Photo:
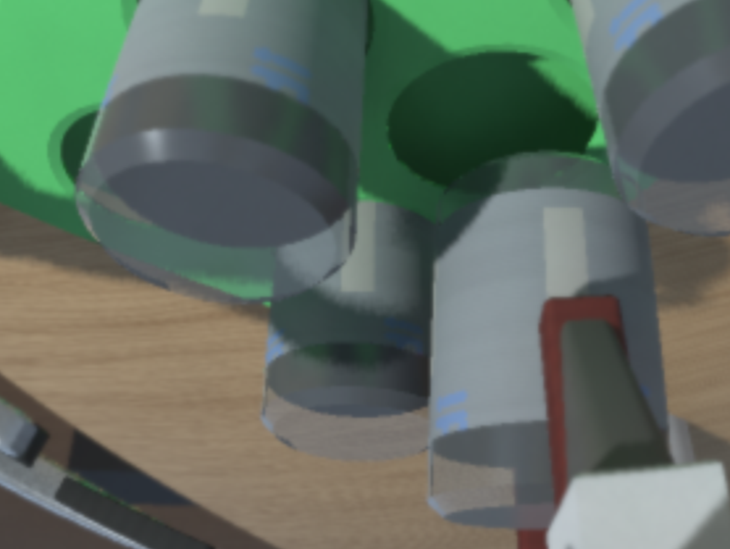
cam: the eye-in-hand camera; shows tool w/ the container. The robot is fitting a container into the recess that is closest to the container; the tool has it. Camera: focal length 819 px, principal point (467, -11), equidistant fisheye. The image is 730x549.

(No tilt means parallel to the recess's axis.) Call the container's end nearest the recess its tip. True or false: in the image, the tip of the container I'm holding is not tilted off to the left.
True
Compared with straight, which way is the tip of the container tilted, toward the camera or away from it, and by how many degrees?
Toward the camera, 7°
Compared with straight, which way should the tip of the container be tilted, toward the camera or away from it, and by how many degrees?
Away from the camera, 7°
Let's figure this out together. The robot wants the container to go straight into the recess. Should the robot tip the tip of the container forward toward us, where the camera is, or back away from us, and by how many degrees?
Back away from us, 7 degrees.
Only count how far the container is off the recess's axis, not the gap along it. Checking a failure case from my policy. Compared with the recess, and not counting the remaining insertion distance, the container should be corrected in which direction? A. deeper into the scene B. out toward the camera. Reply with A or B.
B
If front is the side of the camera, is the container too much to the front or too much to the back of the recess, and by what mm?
Too much to the back, 5 mm.
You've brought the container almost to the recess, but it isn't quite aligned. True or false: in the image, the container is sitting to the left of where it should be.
False
